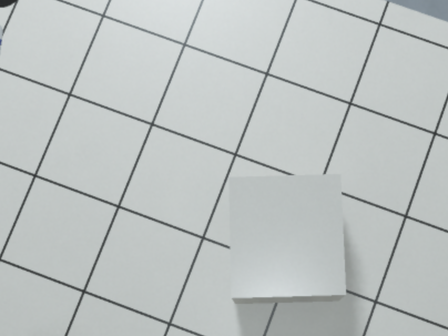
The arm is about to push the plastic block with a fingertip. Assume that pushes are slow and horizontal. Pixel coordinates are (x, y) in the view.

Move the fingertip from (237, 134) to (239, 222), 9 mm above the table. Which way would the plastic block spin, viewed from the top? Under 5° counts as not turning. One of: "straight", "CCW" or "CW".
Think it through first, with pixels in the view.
In the view, it goes mostly down.
The center of mass is at (285, 241).
The push's line passes left of the center of mass.
Pushing down, left of the center of mass, turns it counterclockwise.
Answer: CCW
